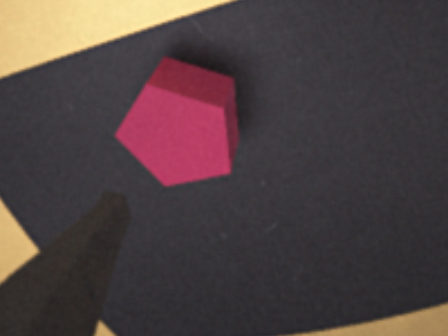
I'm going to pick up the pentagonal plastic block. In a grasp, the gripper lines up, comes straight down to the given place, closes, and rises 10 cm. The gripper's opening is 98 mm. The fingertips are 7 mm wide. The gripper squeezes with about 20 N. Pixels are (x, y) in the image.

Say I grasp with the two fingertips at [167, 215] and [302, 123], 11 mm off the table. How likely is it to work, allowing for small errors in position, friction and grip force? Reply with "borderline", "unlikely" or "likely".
unlikely
